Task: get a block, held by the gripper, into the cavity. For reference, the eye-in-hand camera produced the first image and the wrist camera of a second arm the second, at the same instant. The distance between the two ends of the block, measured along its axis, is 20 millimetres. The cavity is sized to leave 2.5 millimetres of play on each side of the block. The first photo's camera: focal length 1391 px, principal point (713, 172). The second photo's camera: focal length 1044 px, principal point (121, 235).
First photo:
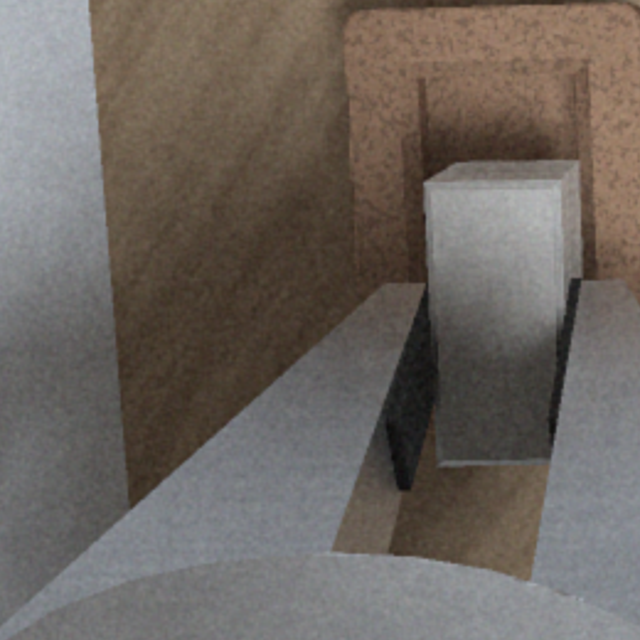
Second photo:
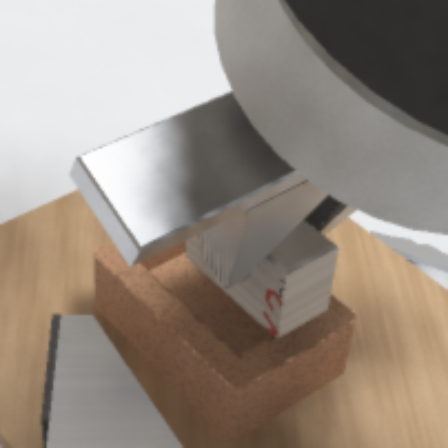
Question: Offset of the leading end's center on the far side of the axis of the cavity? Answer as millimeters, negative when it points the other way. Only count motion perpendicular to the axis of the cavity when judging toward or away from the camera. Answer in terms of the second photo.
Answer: -3
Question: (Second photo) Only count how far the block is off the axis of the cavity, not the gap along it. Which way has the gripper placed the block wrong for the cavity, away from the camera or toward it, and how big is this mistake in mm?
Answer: Toward the camera, 3 mm.
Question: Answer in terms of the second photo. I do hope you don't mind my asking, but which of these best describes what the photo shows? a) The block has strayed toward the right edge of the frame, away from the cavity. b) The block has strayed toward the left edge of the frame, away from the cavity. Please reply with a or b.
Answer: a
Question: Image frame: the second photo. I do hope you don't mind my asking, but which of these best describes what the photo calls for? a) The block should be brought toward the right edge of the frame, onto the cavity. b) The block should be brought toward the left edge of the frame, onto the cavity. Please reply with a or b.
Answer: b
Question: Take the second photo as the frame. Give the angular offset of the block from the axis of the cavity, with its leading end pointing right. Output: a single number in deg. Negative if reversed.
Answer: 0
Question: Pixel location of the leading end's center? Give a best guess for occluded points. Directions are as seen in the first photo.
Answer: (524, 287)
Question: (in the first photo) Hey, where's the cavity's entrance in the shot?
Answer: (500, 223)
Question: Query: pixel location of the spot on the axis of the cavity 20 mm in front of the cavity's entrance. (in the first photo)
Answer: (470, 252)
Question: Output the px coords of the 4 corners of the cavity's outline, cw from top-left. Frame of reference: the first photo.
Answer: (413, 78), (573, 74), (584, 364), (429, 368)
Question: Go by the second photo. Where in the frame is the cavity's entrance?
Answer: (220, 282)
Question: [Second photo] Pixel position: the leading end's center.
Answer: (254, 285)
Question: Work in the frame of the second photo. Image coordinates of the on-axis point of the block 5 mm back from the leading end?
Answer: (256, 269)
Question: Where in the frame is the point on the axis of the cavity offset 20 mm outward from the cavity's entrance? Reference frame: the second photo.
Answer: (226, 217)
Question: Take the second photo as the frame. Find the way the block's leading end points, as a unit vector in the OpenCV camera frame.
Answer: [0.00, 0.74, 0.67]
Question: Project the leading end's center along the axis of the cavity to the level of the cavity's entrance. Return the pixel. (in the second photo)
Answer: (253, 295)
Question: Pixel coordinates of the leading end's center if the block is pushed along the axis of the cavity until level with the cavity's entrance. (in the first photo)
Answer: (528, 282)
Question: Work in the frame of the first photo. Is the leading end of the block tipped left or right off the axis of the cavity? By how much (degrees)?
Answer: 0°
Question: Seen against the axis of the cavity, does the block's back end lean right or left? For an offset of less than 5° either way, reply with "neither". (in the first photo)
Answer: neither
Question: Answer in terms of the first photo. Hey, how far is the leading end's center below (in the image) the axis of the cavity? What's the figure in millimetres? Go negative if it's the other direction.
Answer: +8
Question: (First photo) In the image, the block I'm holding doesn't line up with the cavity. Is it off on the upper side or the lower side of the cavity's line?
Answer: lower
